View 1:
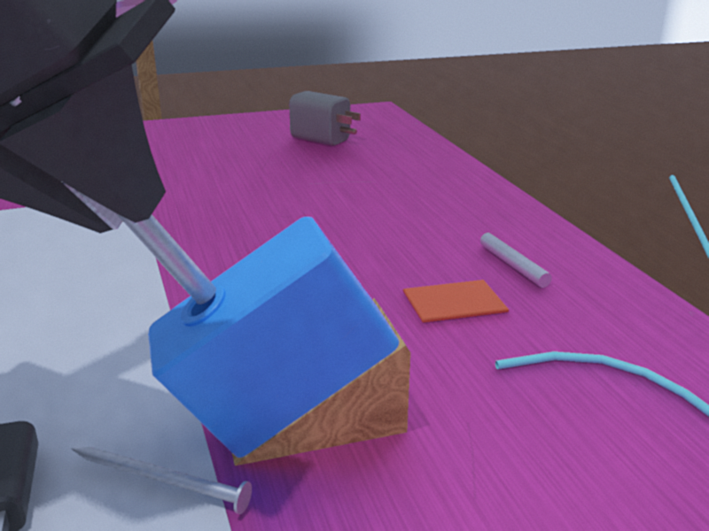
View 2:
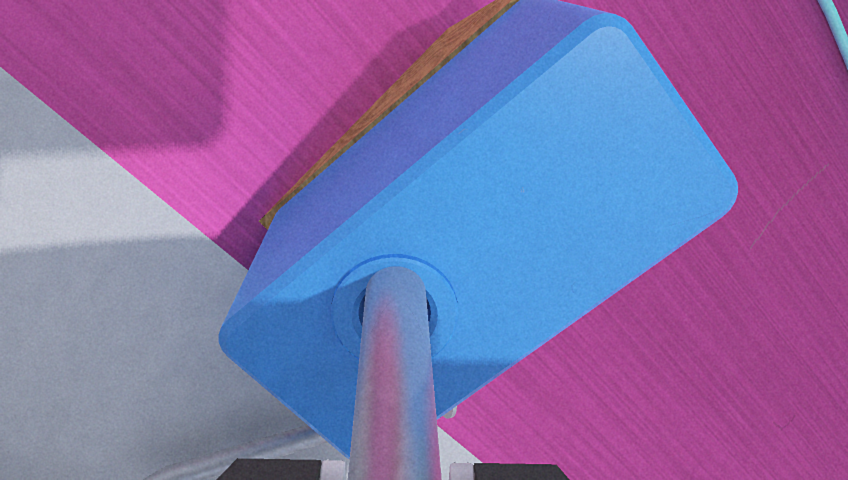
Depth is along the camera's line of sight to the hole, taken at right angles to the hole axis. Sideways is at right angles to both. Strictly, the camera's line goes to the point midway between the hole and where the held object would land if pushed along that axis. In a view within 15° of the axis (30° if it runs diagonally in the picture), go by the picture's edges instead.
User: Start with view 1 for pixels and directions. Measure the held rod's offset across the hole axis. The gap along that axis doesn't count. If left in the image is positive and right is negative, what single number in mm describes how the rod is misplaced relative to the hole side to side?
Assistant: -3 mm
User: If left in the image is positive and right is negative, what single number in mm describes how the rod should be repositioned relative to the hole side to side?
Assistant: +3 mm
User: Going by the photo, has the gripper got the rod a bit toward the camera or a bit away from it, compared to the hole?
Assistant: A bit away from the camera, 2 mm.
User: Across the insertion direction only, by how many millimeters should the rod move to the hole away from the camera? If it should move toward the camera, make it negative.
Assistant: -2 mm
